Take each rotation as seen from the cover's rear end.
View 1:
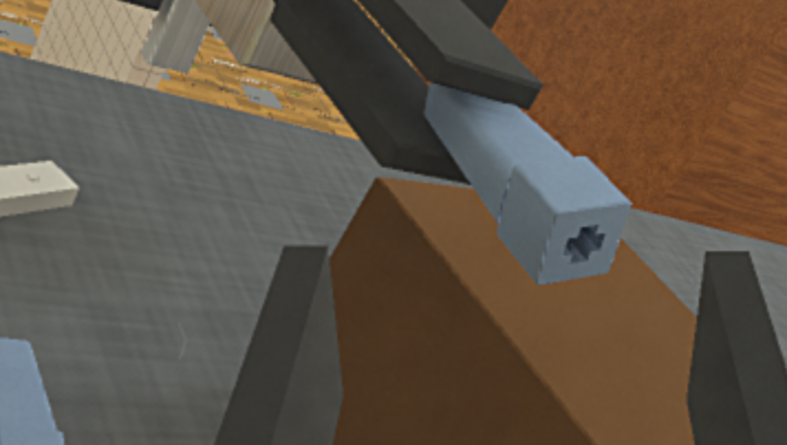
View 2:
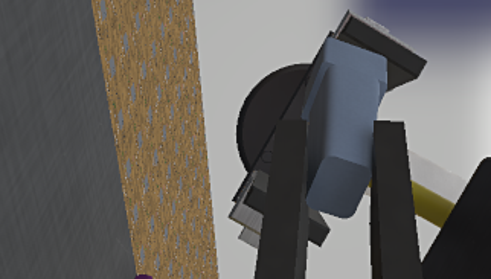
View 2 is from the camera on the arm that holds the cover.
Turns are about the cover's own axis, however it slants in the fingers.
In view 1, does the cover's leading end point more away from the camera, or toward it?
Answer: Toward

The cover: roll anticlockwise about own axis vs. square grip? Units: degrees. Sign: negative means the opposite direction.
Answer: -20

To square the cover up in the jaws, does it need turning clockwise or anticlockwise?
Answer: Anticlockwise
